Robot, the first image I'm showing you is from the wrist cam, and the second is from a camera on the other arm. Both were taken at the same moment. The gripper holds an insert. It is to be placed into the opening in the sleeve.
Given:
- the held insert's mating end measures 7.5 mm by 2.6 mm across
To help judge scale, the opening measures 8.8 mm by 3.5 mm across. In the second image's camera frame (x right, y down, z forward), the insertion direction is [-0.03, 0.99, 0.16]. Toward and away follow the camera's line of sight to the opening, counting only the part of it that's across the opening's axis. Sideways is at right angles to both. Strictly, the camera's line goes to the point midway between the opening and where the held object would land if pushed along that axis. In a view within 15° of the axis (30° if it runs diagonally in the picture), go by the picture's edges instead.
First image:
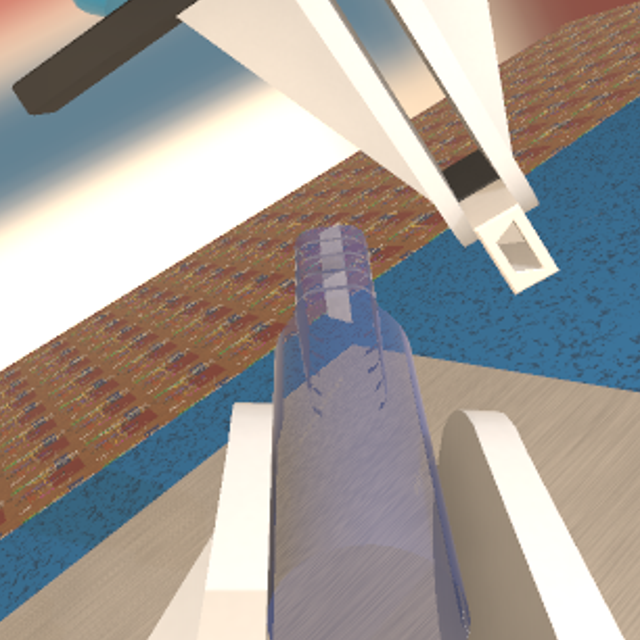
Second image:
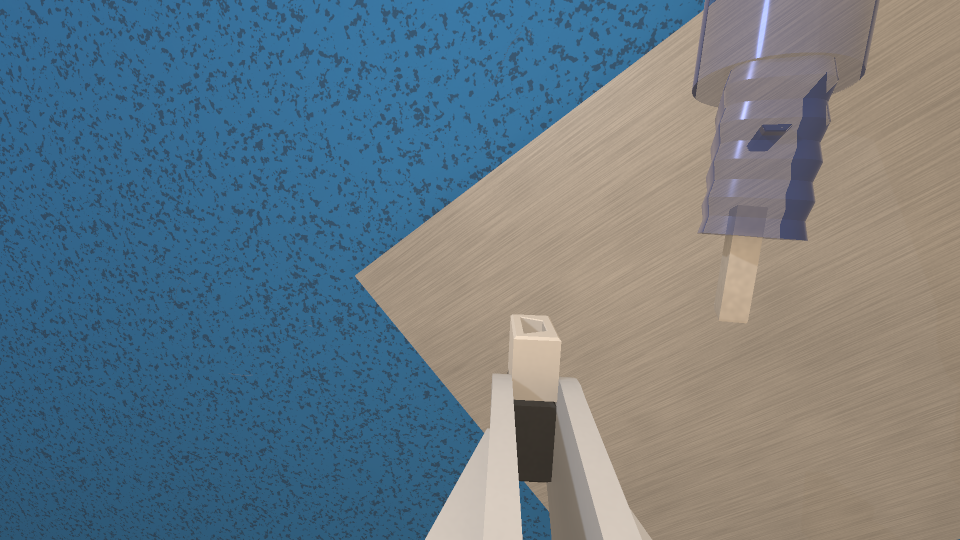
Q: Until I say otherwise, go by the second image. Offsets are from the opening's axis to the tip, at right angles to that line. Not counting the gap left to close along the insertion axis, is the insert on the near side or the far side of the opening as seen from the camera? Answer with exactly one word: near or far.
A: near
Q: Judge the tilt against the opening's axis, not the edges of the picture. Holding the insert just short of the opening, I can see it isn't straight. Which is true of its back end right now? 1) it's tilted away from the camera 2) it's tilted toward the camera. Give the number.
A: 1
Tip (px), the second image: (729, 316)
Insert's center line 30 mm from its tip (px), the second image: (779, 24)
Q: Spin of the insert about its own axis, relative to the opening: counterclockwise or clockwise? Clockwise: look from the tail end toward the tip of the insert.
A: Clockwise
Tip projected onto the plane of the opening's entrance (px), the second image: (720, 380)
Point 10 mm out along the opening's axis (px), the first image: (539, 286)
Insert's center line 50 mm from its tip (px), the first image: (363, 582)
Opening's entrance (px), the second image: (533, 324)
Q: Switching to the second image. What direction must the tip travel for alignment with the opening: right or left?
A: Left
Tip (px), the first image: (332, 247)
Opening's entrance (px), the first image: (517, 251)
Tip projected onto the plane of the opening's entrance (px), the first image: (328, 223)
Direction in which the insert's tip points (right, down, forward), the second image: [-0.08, 0.99, 0.13]
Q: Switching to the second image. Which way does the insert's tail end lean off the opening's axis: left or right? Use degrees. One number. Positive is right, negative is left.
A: 2
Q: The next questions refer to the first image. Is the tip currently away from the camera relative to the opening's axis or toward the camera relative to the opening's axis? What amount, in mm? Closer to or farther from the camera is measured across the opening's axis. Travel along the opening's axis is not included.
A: Toward, 14 mm
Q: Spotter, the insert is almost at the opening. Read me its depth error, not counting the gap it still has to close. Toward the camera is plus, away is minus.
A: +14 mm
